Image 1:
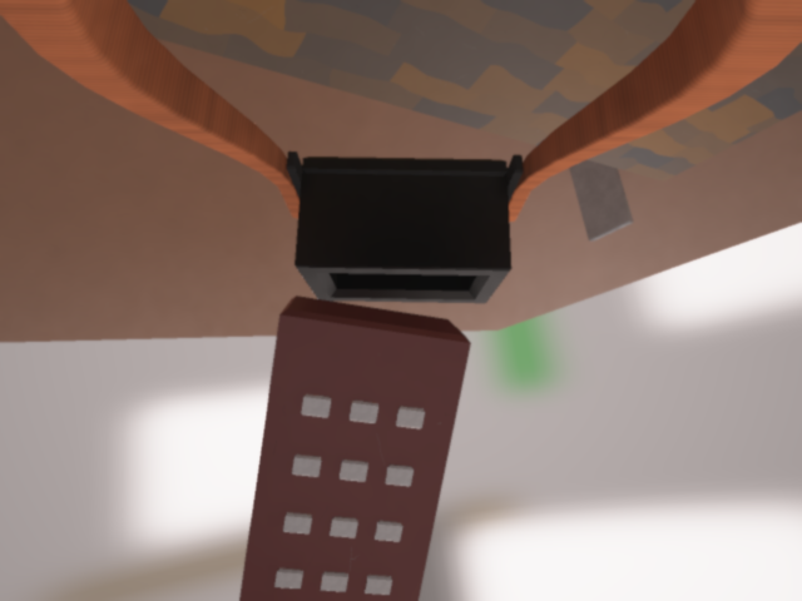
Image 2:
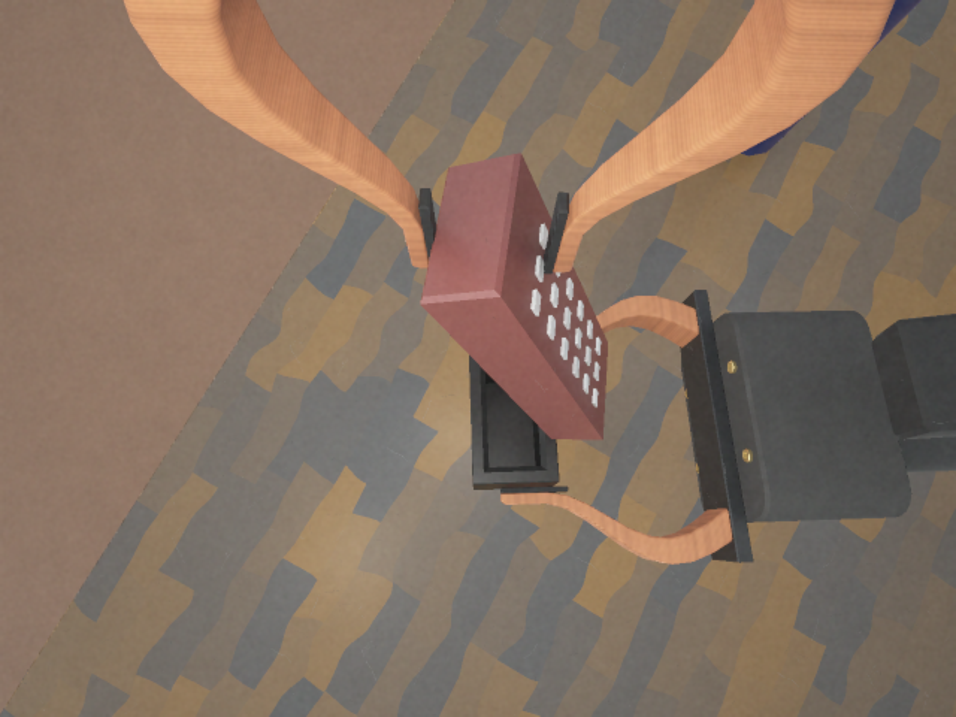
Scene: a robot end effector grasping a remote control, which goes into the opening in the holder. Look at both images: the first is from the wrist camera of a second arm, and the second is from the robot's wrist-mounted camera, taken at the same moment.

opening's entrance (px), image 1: (402, 287)
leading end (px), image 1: (376, 314)
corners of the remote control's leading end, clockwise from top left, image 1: (296, 295), (448, 319), (465, 335), (287, 309)
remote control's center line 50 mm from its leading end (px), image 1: (337, 537)
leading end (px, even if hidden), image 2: (581, 391)
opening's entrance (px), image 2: (512, 415)
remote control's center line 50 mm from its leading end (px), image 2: (537, 325)
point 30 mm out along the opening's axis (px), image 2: (517, 396)
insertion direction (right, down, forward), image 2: [0.01, 0.30, 0.95]
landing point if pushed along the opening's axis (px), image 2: (575, 399)
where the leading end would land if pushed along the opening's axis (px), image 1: (378, 256)

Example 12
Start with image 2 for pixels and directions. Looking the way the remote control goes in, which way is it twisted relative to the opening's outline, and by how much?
Clockwise, 9°

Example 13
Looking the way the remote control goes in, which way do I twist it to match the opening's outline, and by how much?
Counterclockwise, 9°

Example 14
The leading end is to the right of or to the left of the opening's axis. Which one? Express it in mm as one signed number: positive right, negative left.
+23.4

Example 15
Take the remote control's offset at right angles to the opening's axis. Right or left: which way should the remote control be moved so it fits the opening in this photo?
left

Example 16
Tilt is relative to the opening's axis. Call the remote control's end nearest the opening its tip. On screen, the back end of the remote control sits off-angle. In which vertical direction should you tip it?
Down

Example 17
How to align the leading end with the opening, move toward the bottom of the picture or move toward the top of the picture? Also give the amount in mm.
down, 6.0 mm

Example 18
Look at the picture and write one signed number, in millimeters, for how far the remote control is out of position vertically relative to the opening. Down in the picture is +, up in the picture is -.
-6.0 mm

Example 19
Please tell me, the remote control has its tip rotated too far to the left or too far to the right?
Too far to the right.

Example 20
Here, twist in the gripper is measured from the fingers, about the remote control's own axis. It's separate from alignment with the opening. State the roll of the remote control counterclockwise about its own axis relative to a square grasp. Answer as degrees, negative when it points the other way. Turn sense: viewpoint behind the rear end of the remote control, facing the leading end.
-6

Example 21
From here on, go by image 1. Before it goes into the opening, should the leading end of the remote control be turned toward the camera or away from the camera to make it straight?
away

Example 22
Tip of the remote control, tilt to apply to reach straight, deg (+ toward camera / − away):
-23°
